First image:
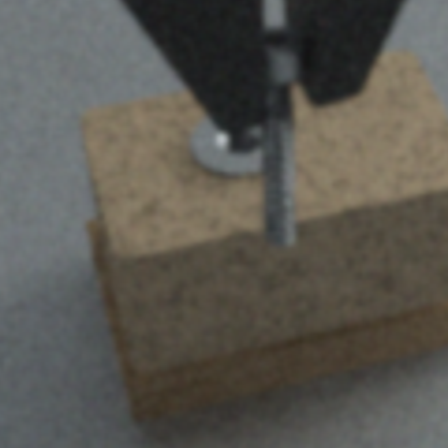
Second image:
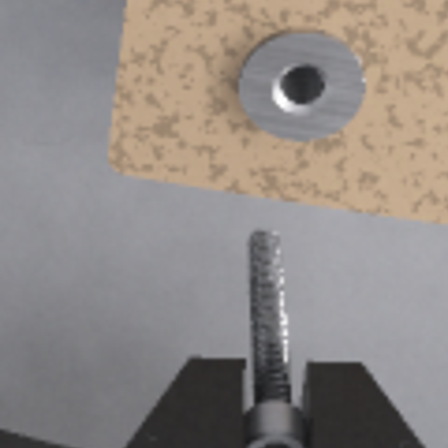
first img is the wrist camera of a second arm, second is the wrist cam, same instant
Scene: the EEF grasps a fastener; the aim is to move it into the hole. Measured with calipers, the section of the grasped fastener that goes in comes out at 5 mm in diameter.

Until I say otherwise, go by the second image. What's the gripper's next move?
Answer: Shift the fastener 6.1 mm right and 25.5 mm towards the camera. Then slide it straight in.
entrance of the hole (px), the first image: [241, 139]
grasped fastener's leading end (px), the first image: [279, 237]
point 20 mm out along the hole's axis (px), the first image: [233, 44]
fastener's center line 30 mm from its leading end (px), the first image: [276, 86]
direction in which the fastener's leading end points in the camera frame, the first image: [-0.06, 0.75, 0.66]
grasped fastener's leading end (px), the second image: [263, 240]
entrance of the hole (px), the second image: [302, 89]
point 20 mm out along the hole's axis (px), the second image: [308, 179]
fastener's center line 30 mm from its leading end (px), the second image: [272, 397]
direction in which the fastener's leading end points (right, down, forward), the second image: [-0.07, -0.54, 0.84]
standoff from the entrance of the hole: 1.4 mm
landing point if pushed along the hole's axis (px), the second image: [263, 233]
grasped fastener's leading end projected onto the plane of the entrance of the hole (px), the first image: [280, 243]
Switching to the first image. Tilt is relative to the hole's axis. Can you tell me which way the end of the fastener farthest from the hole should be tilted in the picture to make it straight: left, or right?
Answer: Left
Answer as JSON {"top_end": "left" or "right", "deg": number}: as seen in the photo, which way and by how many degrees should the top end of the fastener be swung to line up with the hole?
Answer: {"top_end": "left", "deg": 2}
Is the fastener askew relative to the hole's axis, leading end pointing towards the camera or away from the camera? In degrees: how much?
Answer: towards, 1°
